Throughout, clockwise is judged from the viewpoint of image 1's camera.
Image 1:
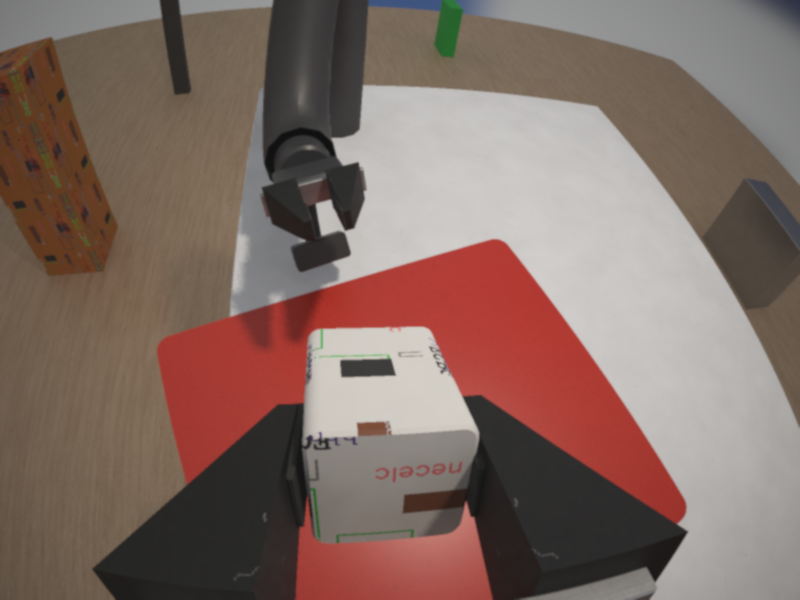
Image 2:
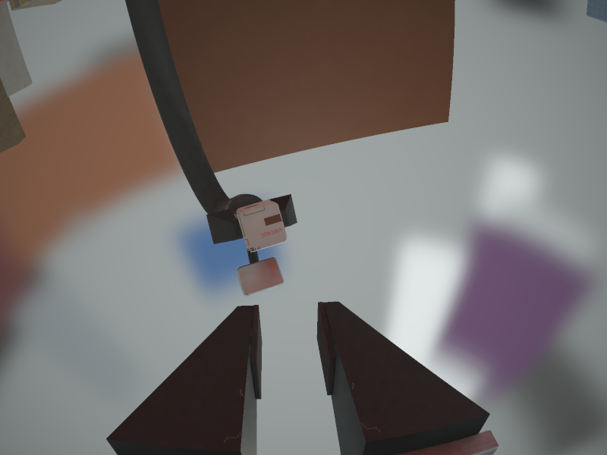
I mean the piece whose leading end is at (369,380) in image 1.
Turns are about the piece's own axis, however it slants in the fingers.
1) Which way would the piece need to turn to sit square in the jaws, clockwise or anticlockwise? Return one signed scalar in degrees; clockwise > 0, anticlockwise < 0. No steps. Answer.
-3

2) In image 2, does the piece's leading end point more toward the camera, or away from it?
toward

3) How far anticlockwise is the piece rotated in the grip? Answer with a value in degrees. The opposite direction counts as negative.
-3
